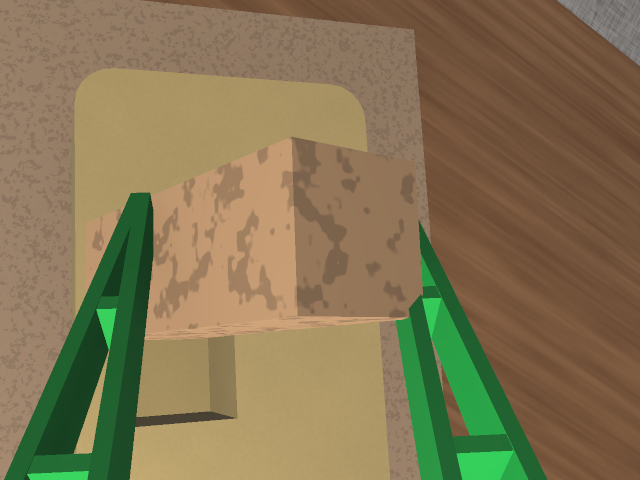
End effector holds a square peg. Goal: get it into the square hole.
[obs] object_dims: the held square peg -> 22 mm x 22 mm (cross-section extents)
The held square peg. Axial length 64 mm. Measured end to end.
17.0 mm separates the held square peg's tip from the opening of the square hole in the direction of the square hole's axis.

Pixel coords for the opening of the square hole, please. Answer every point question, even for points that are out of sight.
[179, 364]

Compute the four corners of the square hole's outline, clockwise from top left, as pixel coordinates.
[119, 309], [233, 306], [237, 418], [121, 428]

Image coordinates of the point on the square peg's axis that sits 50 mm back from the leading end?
[297, 246]

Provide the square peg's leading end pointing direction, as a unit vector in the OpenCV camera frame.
[-0.64, 0.15, 0.76]

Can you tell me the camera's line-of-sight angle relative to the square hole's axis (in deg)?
9°

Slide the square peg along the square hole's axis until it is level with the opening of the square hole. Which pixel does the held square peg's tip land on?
[131, 291]

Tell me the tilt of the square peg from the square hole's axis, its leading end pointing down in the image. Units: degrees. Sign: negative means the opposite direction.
1

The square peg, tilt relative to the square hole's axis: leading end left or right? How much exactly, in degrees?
Left, 20°

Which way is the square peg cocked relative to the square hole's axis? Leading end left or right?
Left

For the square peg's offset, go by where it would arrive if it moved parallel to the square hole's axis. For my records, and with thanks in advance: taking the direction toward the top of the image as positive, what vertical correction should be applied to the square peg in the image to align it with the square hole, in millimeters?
-16 mm

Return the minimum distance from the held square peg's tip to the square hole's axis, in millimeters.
19 mm
